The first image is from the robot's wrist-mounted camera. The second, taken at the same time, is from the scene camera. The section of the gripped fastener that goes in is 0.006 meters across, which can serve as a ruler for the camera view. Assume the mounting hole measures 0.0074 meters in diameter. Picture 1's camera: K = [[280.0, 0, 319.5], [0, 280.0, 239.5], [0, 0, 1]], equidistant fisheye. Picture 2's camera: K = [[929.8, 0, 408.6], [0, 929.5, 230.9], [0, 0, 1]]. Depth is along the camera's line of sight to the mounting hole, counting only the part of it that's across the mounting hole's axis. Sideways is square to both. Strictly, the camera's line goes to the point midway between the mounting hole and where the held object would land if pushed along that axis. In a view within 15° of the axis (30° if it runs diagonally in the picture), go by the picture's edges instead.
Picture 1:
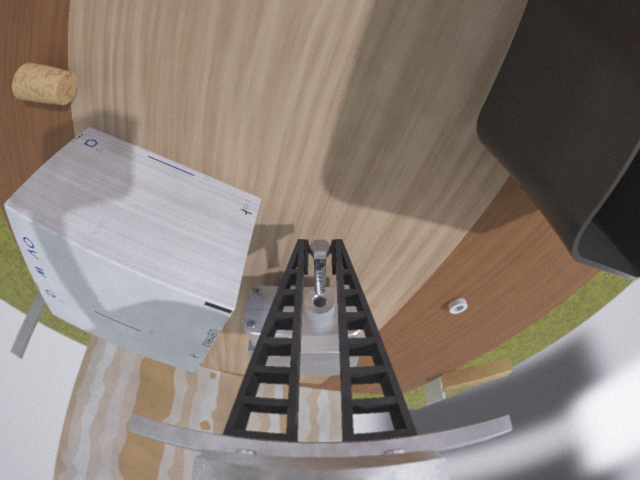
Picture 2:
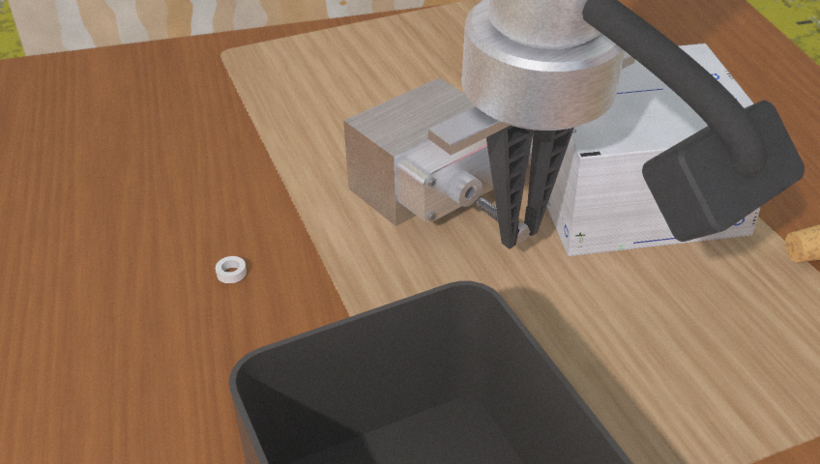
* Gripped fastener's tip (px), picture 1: (319,291)
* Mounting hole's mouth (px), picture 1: (319,300)
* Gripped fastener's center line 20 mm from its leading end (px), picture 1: (319,265)
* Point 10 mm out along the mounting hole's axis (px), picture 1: (319,290)
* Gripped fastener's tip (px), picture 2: (480,201)
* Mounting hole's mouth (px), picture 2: (470,193)
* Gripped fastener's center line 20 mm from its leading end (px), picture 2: (505,221)
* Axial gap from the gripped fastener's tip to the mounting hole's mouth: 7.8 mm
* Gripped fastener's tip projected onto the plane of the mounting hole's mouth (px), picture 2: (470,194)
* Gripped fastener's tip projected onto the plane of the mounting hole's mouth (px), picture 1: (319,299)
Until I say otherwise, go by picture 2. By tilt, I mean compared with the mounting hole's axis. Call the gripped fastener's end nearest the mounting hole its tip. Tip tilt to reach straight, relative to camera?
2° away from the camera.
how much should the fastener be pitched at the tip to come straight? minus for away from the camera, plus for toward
-2°
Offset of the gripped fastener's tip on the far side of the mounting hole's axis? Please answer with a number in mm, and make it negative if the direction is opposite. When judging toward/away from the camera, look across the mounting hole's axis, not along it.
0.8
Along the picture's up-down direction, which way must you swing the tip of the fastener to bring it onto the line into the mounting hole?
Downward
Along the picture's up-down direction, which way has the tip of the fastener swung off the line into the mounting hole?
Upward
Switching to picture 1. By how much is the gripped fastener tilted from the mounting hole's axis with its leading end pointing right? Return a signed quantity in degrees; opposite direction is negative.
0
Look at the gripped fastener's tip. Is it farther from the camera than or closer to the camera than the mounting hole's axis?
Farther
